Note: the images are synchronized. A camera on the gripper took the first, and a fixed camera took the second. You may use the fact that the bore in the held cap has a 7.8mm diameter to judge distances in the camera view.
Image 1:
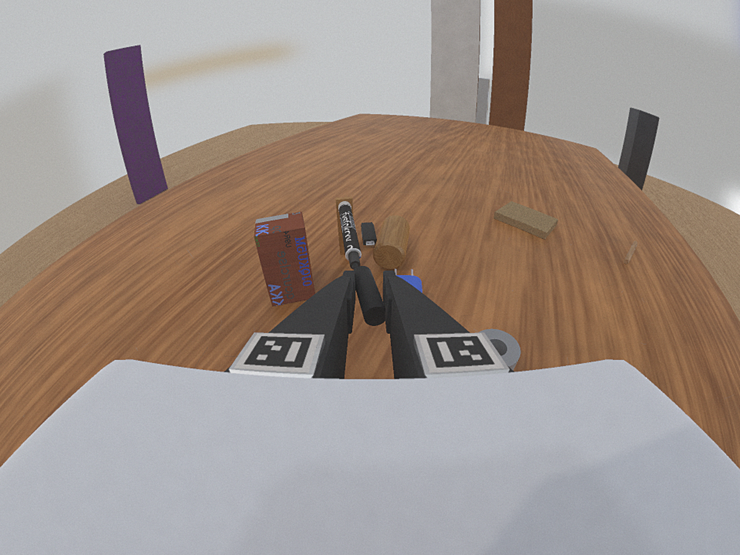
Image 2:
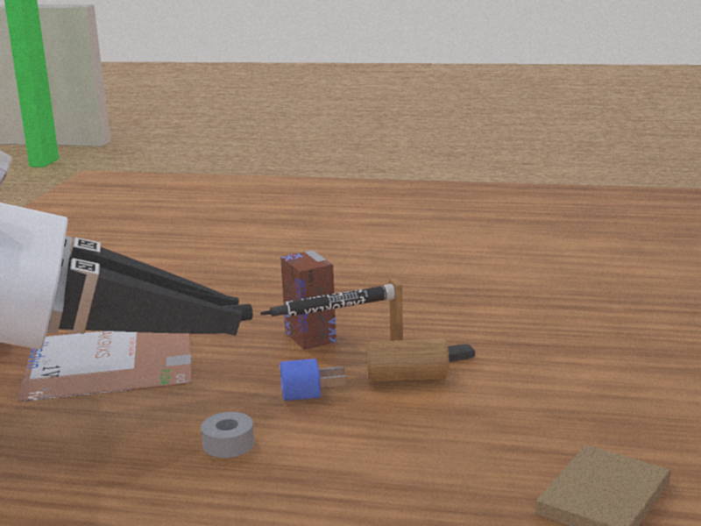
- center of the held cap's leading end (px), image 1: [361, 274]
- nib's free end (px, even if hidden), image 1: [356, 272]
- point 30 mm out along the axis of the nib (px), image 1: [362, 307]
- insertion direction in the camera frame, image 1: [-0.14, -0.59, 0.80]
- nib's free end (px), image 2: [260, 313]
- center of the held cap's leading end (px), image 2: [250, 311]
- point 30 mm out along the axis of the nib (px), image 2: [216, 321]
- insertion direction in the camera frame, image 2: [0.94, -0.15, 0.30]
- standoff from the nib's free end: 7.1 mm
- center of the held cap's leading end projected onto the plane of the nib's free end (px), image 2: [261, 310]
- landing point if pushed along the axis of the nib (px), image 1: [360, 267]
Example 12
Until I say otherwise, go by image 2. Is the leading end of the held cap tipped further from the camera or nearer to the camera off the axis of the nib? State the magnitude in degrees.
5° further
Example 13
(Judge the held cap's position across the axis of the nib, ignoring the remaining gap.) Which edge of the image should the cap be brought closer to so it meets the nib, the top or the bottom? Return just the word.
bottom
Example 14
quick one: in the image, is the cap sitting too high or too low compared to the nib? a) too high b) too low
a
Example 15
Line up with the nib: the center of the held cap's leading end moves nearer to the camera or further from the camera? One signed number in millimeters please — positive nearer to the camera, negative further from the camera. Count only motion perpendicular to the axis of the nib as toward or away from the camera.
-3.6
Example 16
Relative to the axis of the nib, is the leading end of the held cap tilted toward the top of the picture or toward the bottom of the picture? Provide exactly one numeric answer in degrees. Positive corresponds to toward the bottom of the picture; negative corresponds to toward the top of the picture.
4
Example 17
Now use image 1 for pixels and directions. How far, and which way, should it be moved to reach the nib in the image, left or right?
2.7 mm left
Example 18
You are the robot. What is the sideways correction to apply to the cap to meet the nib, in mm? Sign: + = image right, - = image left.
-2.7 mm
